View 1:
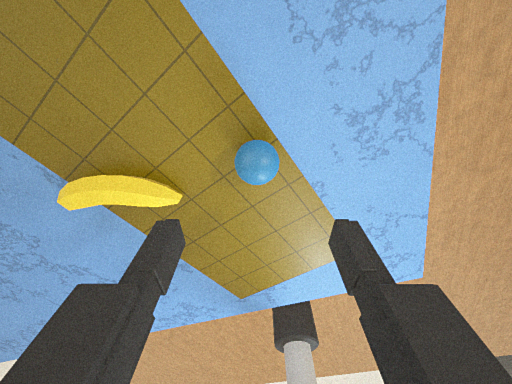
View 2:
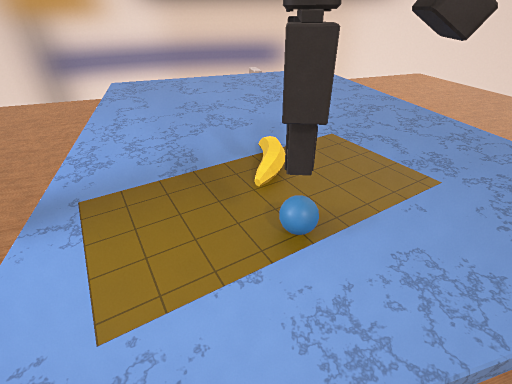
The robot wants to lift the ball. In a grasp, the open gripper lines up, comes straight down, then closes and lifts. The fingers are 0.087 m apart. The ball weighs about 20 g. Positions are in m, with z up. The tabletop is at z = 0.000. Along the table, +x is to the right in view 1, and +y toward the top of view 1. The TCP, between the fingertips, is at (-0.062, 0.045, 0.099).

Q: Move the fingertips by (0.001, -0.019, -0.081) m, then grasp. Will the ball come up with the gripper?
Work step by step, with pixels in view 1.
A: Open fingertips: (213, 186) and (302, 186)
Their height above the table: 0.018 m
Way in: clear.
The fingers overlap it by 0.011 m from their tips.
They only catch its edge, so the first finger pushes it aside.
Answer: No.

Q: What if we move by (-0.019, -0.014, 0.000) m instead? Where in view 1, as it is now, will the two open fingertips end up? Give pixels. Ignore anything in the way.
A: (157, 247) and (296, 247)

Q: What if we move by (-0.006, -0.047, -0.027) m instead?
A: (197, 249) and (302, 249)
